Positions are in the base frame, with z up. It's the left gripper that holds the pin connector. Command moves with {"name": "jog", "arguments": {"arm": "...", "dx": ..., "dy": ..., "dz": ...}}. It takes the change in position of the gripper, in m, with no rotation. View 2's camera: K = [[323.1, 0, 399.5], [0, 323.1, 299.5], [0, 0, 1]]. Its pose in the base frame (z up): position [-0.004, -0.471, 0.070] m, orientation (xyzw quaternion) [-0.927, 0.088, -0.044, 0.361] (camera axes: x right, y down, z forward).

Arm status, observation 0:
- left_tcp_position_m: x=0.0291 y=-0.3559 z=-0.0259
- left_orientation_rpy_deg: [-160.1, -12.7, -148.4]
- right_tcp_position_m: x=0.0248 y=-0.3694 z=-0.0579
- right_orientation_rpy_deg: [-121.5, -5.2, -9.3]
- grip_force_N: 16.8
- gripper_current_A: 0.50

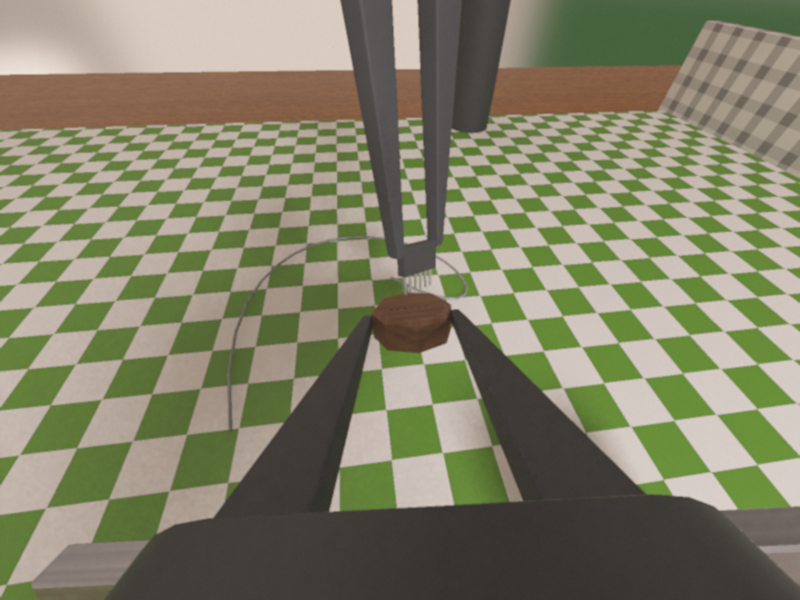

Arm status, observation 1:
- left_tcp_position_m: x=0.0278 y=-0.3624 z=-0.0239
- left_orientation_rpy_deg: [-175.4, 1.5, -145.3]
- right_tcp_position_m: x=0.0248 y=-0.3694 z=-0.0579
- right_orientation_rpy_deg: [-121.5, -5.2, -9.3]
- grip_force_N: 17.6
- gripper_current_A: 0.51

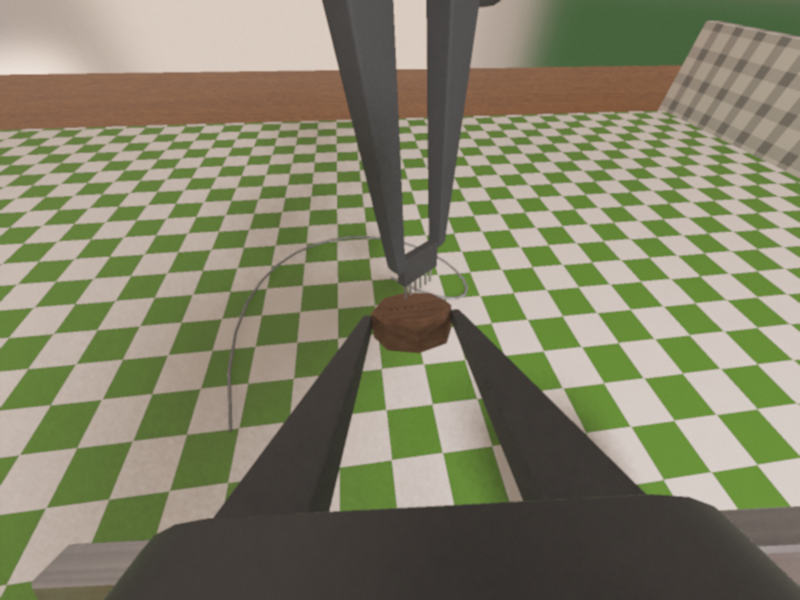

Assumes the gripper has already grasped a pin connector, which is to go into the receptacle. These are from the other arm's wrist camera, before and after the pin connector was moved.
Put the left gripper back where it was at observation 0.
{"name": "jog", "arguments": {"arm": "left", "dx": 0.0013, "dy": 0.0065, "dz": -0.0020}}
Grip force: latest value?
17.6 N
